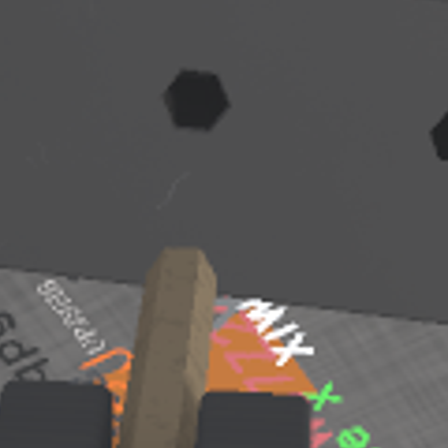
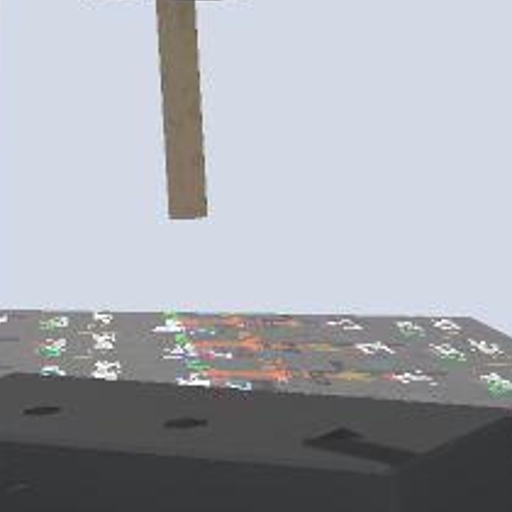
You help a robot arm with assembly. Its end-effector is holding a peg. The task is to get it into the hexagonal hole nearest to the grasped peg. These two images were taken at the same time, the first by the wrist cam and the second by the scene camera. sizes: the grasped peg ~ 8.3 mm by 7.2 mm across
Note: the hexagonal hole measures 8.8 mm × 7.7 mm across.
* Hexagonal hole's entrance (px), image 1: (195, 101)
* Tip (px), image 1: (181, 276)
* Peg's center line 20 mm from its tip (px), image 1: (170, 359)
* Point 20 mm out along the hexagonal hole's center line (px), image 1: (193, 163)
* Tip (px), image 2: (188, 215)
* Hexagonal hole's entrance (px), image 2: (186, 422)
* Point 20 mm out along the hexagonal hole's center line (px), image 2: (177, 319)
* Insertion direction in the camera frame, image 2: [0.07, 0.98, 0.21]
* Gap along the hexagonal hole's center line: 3.9 cm
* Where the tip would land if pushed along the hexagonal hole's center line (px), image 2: (206, 415)
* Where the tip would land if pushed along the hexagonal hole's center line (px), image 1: (187, 143)

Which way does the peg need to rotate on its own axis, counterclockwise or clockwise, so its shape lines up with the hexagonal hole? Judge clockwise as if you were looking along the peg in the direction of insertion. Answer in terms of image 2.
Clockwise

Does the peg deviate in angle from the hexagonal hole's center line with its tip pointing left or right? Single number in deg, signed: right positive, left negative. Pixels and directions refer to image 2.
-2

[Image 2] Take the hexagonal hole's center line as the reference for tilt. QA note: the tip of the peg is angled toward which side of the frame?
Left

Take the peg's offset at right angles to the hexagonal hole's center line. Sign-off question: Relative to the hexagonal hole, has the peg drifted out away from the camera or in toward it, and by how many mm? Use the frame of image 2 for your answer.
Out away from the camera, 4 mm

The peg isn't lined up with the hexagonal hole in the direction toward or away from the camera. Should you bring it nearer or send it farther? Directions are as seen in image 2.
Nearer

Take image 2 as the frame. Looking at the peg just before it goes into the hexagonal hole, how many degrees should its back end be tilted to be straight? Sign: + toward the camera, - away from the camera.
-2°
